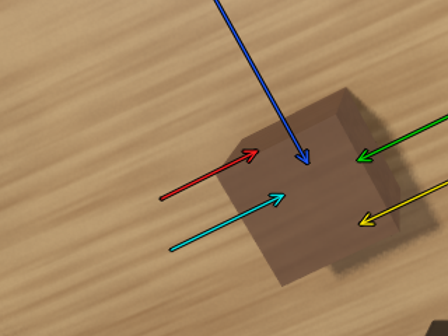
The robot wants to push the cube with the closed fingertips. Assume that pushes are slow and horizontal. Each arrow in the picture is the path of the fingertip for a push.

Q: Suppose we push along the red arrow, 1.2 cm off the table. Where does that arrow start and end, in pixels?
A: From (161, 198) to (256, 151)

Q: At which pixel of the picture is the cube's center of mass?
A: (315, 182)

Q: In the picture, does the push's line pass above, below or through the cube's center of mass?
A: Above it

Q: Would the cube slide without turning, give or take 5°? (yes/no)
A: no
